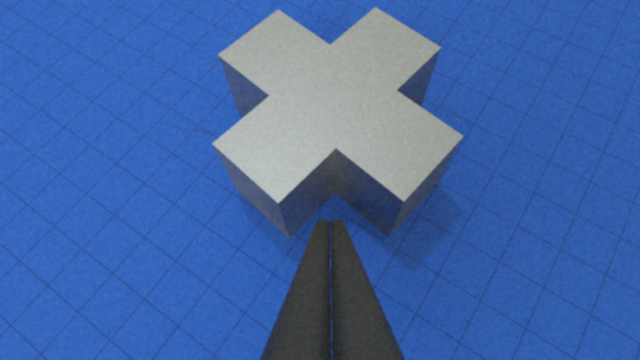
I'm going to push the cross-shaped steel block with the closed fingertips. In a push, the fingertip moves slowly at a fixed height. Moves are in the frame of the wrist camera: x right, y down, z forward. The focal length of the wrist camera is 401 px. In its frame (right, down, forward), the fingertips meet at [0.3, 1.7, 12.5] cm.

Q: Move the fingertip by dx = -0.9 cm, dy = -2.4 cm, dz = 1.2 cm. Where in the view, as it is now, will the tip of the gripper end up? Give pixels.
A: [303, 161]

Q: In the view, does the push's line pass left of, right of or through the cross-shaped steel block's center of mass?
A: Left of it

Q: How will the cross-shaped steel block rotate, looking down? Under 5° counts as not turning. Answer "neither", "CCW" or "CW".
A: CW

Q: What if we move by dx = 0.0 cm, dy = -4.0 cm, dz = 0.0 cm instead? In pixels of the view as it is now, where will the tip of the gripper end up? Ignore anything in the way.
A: [330, 108]

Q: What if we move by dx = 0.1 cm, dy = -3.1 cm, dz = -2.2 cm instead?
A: [337, 127]
